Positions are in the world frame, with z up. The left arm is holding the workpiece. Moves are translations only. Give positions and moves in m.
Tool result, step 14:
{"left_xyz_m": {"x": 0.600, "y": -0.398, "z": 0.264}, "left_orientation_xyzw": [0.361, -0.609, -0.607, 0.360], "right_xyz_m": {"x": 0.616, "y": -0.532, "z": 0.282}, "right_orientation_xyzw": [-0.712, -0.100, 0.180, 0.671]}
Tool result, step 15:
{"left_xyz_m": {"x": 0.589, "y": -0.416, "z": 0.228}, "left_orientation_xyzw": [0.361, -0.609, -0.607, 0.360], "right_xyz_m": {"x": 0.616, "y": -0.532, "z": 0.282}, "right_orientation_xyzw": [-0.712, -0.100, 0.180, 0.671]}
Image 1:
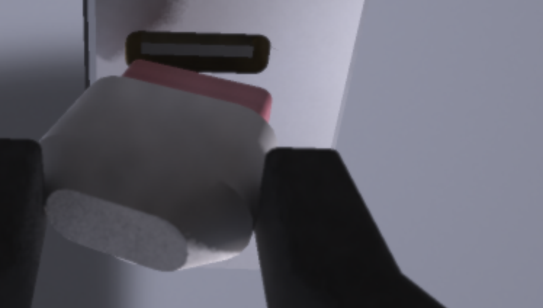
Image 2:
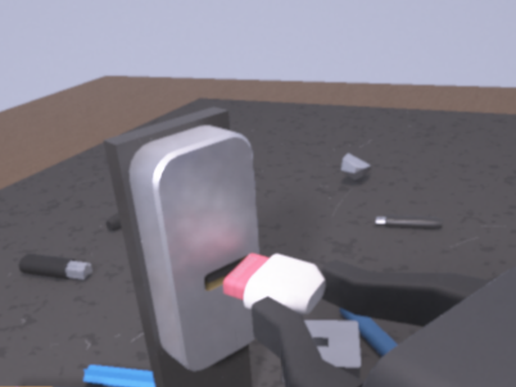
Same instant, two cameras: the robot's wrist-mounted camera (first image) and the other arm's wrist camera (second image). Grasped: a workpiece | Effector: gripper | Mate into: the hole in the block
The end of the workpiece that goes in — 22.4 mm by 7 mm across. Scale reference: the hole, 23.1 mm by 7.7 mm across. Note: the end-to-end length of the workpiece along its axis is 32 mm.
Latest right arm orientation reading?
[-0.712, -0.100, 0.180, 0.671]

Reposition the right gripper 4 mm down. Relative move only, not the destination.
{"x": 0.000, "y": 0.000, "z": -0.004}
